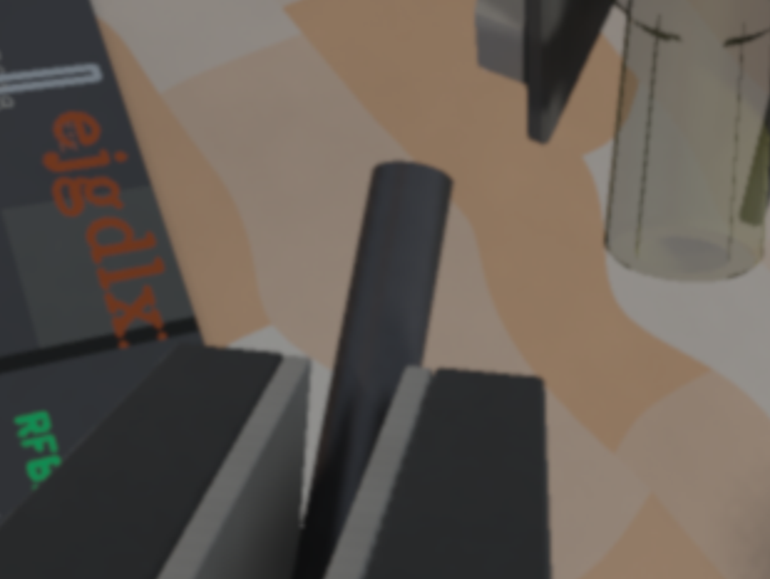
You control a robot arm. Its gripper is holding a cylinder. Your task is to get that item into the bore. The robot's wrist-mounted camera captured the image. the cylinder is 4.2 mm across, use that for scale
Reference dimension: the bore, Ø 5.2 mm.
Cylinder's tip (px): (412, 177)
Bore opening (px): (682, 255)
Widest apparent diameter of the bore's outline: 94 px
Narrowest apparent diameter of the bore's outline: 35 px
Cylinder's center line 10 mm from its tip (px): (377, 370)
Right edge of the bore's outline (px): (729, 260)
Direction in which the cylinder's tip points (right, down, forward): [0.10, -0.86, 0.49]
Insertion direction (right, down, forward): [0.08, -0.85, 0.52]

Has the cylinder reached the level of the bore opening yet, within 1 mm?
Yes
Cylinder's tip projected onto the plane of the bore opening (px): (413, 173)

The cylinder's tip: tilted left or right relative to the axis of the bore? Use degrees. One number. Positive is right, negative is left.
1

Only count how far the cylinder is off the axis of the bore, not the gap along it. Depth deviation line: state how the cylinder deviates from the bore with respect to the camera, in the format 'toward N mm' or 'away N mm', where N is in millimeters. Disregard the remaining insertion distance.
toward 6.8 mm
